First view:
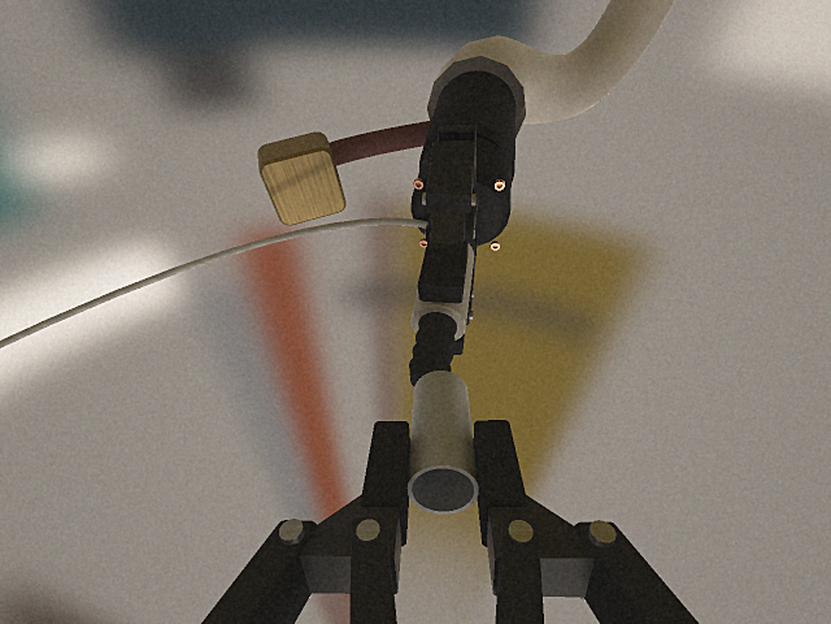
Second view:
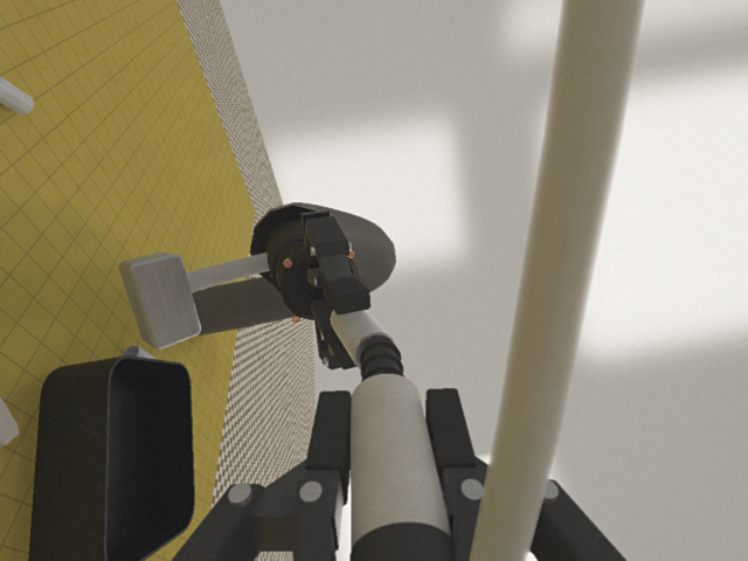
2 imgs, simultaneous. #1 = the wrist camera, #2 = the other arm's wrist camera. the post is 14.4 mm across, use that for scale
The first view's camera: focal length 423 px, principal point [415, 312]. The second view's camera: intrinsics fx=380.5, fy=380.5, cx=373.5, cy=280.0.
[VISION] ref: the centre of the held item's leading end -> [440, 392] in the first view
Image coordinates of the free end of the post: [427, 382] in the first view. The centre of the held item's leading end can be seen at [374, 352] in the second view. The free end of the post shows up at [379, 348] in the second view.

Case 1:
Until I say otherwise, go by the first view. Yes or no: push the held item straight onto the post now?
No. Swing the held item's rear end 6° left and 18° away from the camera, pivoting on its leading end. Move the held item 4.7 mm left and 2.3 mm away from the camera. Then slide it straight on.
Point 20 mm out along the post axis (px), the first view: [417, 438]
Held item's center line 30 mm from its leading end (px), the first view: [442, 467]
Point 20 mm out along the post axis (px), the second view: [376, 319]
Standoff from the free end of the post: 4.2 mm
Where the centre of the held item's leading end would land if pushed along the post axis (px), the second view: [375, 359]
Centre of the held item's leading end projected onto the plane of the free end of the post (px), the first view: [442, 381]
